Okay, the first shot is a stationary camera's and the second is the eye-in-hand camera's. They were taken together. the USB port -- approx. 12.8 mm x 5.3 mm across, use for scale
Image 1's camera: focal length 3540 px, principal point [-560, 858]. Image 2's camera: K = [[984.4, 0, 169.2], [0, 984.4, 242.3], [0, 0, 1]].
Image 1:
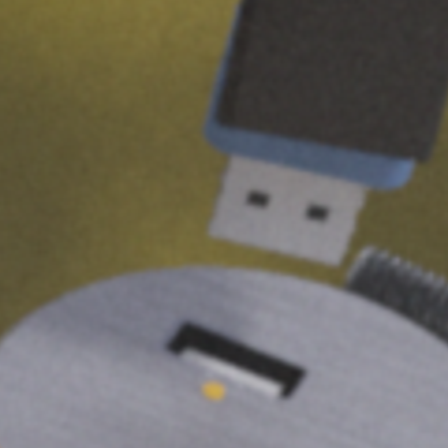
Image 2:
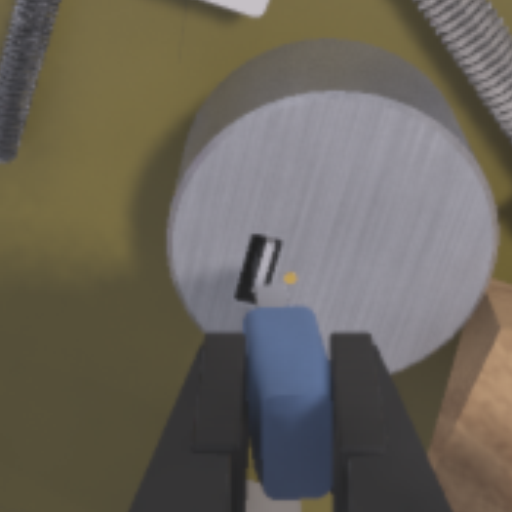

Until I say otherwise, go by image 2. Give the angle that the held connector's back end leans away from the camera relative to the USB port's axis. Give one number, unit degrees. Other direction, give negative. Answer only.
-2.0
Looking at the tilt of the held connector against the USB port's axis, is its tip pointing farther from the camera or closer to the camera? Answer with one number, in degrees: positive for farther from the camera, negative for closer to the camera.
2.0
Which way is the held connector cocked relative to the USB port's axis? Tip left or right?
Left
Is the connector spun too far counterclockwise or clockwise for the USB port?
Counterclockwise
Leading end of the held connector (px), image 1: [276, 234]
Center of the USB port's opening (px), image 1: [236, 360]
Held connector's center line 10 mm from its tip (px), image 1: [303, 152]
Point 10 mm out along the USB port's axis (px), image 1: [259, 277]
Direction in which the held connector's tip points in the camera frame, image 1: [-0.04, 0.57, 0.82]
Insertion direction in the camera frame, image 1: [-0.04, 0.65, 0.76]
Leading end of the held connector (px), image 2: [270, 320]
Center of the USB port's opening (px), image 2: [258, 270]
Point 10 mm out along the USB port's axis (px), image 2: [257, 300]
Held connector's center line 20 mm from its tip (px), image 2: [286, 394]
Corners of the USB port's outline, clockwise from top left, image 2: [251, 232], [283, 239], [264, 306], [233, 299]
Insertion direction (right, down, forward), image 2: [0.10, -0.44, 0.89]
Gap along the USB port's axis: 17 mm
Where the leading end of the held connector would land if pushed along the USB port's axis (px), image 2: [271, 267]
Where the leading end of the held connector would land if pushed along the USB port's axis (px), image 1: [237, 375]
